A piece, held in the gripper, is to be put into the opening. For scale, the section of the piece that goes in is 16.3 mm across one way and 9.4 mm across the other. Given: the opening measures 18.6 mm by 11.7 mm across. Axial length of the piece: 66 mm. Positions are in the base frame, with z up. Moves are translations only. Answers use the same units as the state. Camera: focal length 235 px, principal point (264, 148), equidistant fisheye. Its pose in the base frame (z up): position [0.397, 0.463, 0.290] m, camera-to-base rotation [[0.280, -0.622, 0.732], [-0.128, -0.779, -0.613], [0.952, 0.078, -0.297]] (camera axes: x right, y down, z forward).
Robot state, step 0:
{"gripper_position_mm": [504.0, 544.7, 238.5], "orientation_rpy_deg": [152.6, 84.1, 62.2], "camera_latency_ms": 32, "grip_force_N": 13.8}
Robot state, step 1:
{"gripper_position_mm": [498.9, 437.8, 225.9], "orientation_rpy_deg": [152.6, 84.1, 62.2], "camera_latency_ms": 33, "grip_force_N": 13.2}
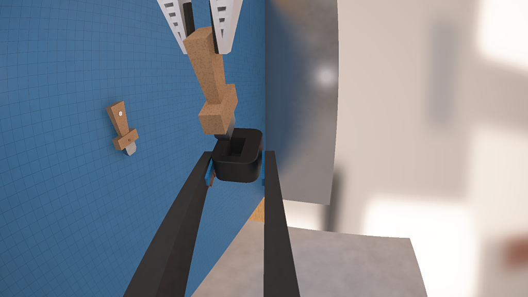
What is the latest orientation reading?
[152.6, 84.1, 62.2]

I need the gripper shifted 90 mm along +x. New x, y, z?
[588.9, 437.8, 225.9]

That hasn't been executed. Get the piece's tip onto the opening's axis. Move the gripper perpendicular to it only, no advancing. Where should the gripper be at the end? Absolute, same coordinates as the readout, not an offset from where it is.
[497.2, 437.4, 230.6]
